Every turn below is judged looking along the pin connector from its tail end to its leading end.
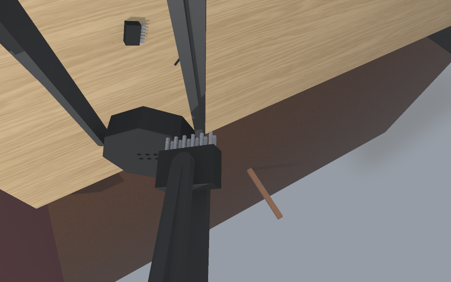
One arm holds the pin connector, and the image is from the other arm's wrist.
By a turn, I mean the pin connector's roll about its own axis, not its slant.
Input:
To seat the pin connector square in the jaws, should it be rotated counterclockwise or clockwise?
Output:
Counterclockwise
